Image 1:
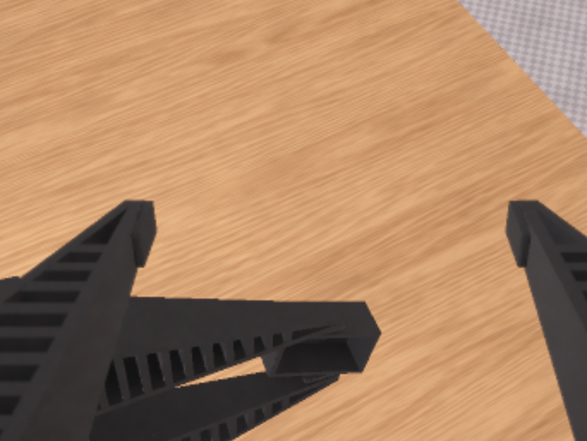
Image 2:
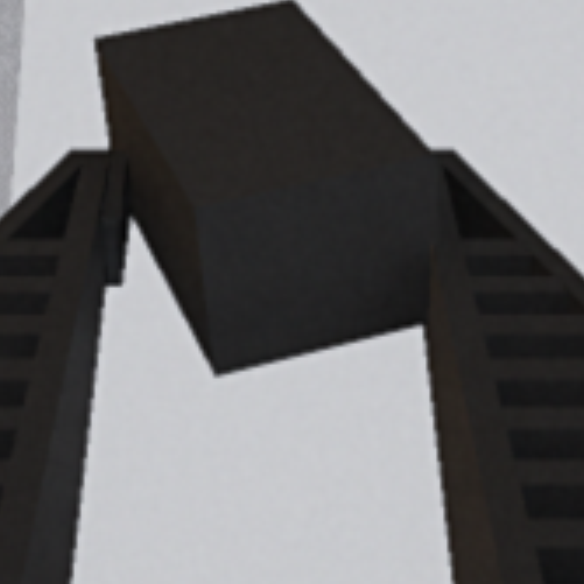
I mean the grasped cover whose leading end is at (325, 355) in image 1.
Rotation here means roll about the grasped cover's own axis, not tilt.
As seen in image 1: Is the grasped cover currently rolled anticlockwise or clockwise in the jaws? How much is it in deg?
Clockwise, 17°
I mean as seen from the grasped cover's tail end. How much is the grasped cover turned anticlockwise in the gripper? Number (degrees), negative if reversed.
17
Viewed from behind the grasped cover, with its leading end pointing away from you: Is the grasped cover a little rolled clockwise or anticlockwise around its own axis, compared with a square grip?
Anticlockwise
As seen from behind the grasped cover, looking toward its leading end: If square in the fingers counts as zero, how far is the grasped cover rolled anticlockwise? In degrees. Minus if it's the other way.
17
